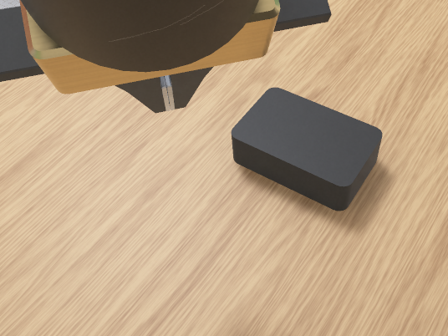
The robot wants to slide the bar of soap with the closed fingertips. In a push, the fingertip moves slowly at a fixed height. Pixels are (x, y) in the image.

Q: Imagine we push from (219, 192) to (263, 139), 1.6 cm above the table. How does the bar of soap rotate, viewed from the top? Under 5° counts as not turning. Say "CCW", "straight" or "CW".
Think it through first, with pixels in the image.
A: In the image, it goes mostly up.
The center of mass is at (305, 145). Projected to the push's height, it's at (305, 140).
The push's line passes left of the center of mass.
Pushing up, left of the center of mass, turns it clockwise.
Answer: CW
